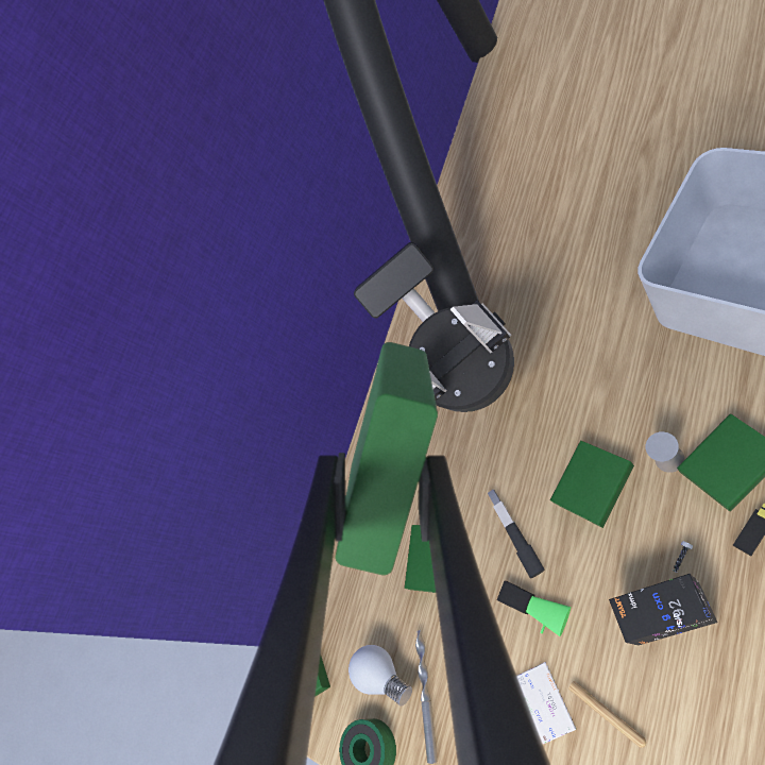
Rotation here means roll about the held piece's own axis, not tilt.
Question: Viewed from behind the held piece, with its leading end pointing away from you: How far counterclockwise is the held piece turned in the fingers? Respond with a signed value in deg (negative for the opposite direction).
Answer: -14.3
